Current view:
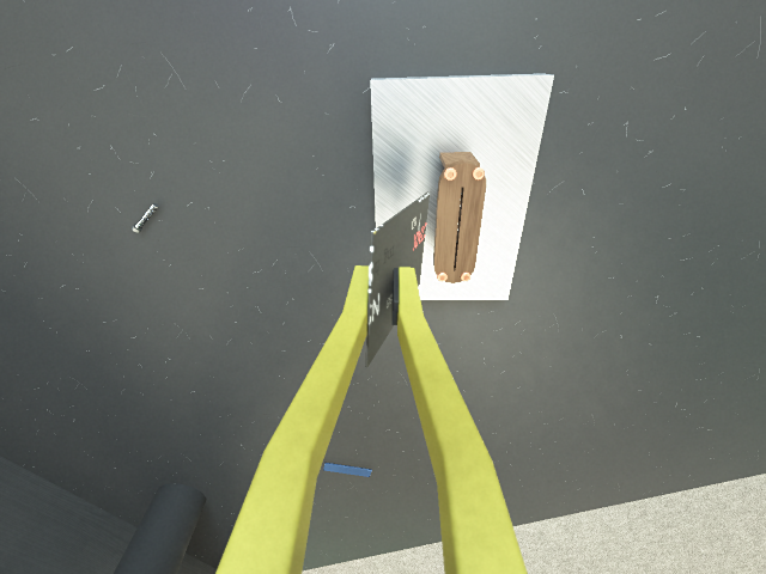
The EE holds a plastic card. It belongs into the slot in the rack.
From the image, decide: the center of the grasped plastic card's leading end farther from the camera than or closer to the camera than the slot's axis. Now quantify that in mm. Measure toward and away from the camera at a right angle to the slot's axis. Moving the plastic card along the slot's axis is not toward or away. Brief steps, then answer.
Tip at (424, 240), slot at (458, 232)
Gap along the axis ≈ 15.1 mm
Pushed straight in, it lands at (422, 229)
Its miss has a component of 13.2 px closer to the camera
Scale that way ≈ 1.52 px/mm
Offset = 13.2 / 1.52 = 8.7 mm
Answer: closer, 8.7 mm
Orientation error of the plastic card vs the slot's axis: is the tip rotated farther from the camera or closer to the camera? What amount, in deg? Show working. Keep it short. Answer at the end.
Tip at (424, 240)
50 mm back along its center line: (398, 270)
If it were straight, that would be at (432, 289)
The difference has a component of 23.3 px closer to the camera
At about 1.92 px/mm, that's 23.3 / 1.92 = 12.1 mm
Its rear end leans asin(12.1 / 50) = 14° that way, so its tip points farther from the camera
Answer: farther, 14°
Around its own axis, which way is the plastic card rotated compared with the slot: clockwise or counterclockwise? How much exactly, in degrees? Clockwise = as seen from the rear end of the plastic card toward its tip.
clockwise, 3°
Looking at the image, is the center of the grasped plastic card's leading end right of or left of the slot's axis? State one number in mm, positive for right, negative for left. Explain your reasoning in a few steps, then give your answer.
Tip at (424, 240), slot at (458, 232)
Gap along the axis ≈ 15.1 mm
Pushed straight in, it lands at (422, 229)
Its miss has a component of 34.1 px left
Scale that way ≈ 1.71 px/mm
Offset = 34.1 / 1.71 = 19.9 mm
Answer: -19.9
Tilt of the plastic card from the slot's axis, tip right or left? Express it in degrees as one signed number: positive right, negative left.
14
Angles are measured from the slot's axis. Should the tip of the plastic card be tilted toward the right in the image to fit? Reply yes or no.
no
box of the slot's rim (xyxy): [453, 188, 463, 269]
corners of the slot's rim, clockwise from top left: (461, 188), (463, 188), (455, 269), (453, 269)
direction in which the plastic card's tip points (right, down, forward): [0.33, -0.38, 0.86]
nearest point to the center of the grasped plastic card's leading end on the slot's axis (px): (462, 243)
